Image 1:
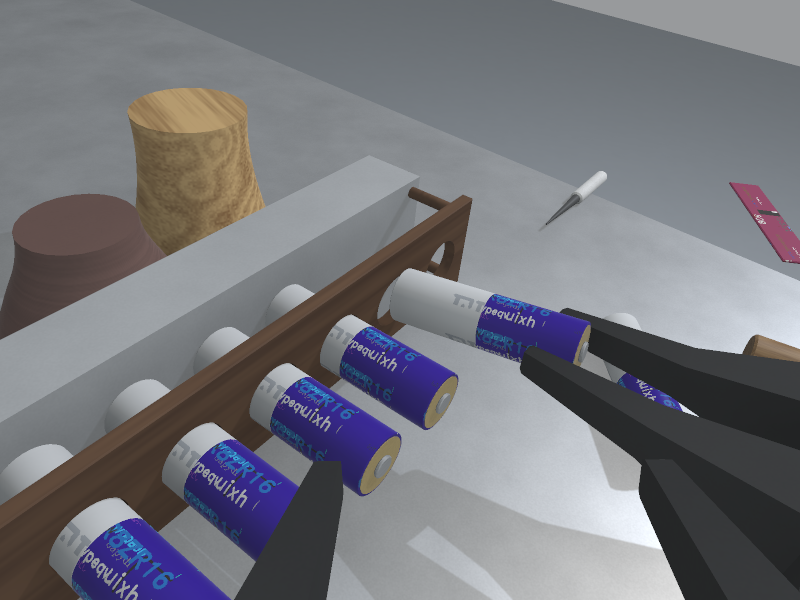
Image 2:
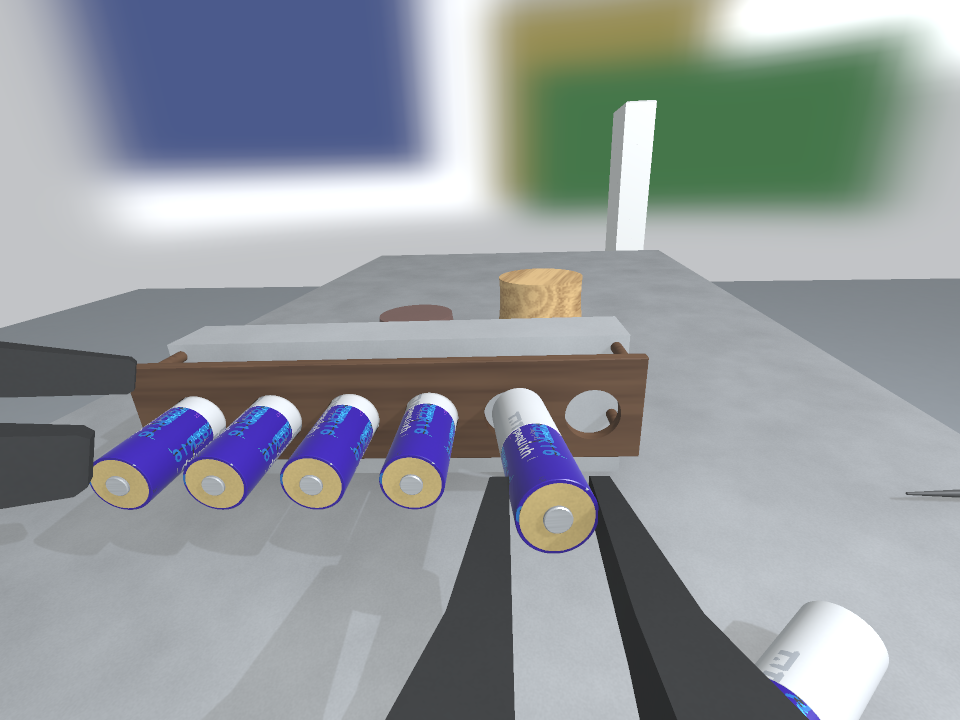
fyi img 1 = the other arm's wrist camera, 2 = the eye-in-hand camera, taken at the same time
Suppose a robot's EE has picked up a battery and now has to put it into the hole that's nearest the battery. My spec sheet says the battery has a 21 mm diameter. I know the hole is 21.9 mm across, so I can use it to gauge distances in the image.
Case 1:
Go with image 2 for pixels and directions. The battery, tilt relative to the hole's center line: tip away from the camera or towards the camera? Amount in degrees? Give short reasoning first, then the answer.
Tip at x=518, y=413
50 mm back along its center line: x=542, y=477
If it were straight, that would be at x=524, y=495
The difference has a component of 15.9 px towards the camera
At about 2.86 px/mm, that's 15.9 / 2.86 = 5.6 mm
Its tail end leans asin(5.6 / 50) = 6° that way, so its tip points away from the camera
Answer: 6° away
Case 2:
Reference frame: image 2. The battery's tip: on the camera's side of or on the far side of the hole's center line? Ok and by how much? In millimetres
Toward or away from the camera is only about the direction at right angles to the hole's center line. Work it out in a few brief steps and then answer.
Image 2: tip at x=518, y=413, hole at x=511, y=416
Image 1: tip at x=402, y=294, hole at x=394, y=300
Let g be the gap along the axis, d the offset away from image 2's camera, and s the offset to the right in image 2
s ≈ 2.9 mm
In image 2 it looks -1.1 mm out along the axis: 0.48 g + 0.88 d - 0.01 s = -1.1
In image 1 it looks 1.7 mm out along the axis: 0.91 g + 0.3 d + 0.3 s = 1.7
Solving: g = 1.6 mm, d = -2.1 mm
Answer: 2.1 mm to the camera's side
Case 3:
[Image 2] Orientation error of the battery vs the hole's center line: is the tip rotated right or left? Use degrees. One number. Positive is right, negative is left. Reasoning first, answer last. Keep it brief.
Tip at x=518, y=413
50 mm back along its center line: x=542, y=477
If it were straight, that would be at x=524, y=495
The difference has a component of 18.7 px right
At about 3.47 px/mm, that's 18.7 / 3.47 = 5.4 mm
Its tail end leans asin(5.4 / 50) = 6° that way, so its tip points left
Answer: -6
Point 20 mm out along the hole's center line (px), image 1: x=437, y=323
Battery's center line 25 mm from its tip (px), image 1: x=461, y=313
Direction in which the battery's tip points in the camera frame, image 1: [-0.86, -0.28, 0.42]
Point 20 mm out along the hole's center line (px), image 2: x=512, y=443
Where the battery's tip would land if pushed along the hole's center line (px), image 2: x=518, y=411
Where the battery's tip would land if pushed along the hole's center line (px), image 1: x=399, y=292
